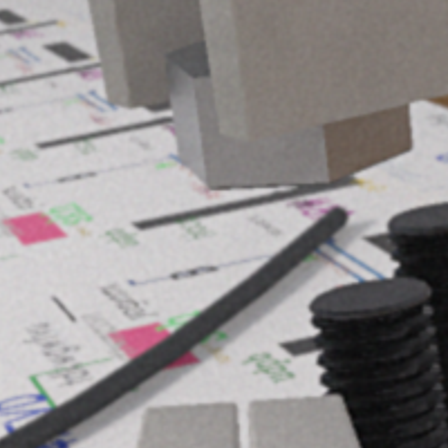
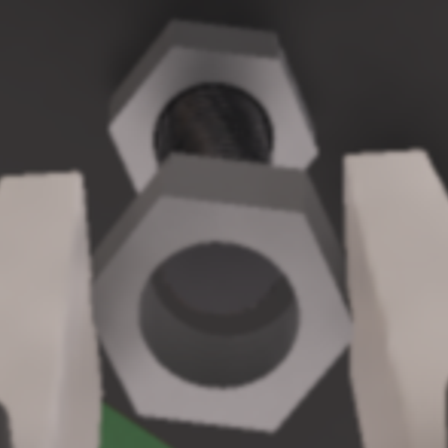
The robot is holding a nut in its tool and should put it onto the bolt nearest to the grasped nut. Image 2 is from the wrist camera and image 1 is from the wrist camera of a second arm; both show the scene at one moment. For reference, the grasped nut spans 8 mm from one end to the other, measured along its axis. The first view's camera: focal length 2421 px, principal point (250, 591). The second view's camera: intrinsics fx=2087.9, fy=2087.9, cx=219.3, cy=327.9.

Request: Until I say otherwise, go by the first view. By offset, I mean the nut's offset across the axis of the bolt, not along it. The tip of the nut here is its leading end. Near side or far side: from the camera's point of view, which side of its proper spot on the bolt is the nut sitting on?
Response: Near side

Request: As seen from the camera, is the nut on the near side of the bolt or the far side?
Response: near

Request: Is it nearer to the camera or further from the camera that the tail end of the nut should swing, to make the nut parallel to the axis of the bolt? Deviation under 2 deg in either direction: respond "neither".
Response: further

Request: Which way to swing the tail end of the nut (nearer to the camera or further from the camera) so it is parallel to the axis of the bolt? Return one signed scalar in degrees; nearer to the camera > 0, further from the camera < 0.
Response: -4.3

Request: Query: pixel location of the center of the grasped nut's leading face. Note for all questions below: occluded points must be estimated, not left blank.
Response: (294, 157)

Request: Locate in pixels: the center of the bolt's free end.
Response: (368, 294)

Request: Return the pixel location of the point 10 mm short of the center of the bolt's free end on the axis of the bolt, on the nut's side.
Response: (350, 168)

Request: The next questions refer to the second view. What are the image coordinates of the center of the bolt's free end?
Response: (221, 259)

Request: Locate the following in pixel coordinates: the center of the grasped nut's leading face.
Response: (225, 266)

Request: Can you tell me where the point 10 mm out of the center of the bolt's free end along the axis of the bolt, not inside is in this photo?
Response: (225, 313)

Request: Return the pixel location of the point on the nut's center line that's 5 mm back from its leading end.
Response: (221, 295)

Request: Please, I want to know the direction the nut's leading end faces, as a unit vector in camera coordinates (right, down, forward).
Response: [0.06, -0.42, 0.91]

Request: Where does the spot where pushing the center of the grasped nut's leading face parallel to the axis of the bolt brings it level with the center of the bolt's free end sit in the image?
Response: (221, 205)

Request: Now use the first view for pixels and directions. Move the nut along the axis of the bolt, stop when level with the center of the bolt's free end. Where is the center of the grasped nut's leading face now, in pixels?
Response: (317, 307)
